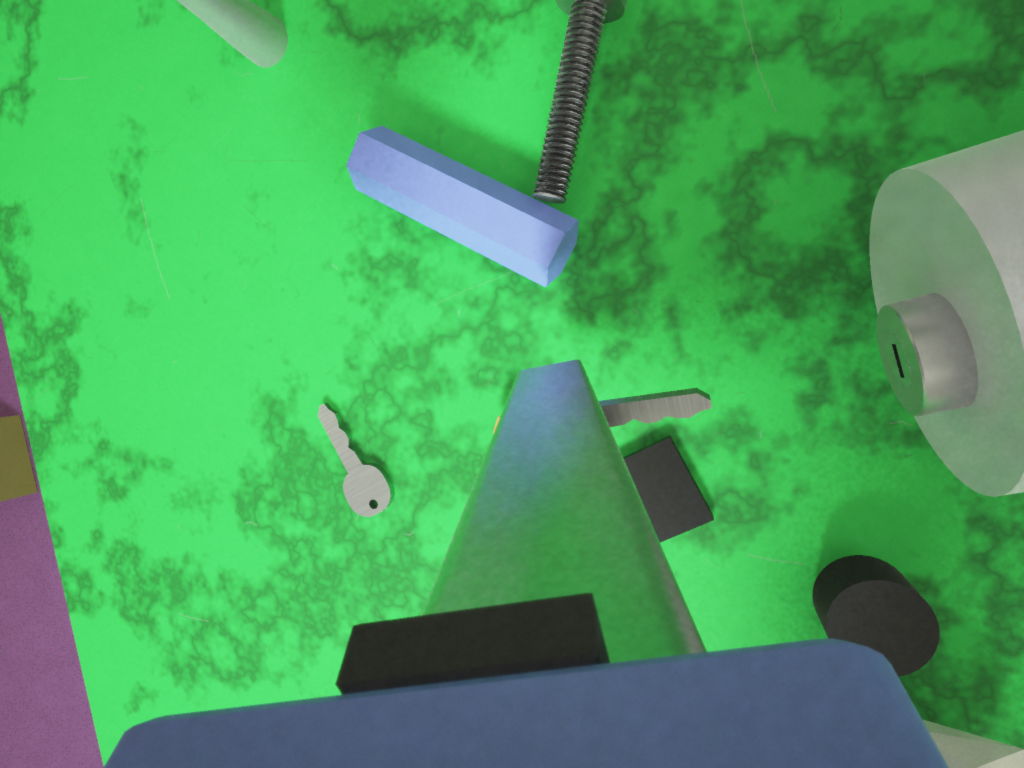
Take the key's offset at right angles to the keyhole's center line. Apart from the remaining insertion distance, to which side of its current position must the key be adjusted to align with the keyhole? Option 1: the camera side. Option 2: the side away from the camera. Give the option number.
1
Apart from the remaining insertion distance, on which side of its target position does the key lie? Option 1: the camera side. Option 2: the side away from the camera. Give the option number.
2
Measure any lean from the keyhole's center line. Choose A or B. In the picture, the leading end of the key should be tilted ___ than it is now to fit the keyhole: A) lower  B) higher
B
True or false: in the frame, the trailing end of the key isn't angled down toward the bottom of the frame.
True
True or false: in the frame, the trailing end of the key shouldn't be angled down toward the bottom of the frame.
False
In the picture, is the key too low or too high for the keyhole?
It's too high in the picture.
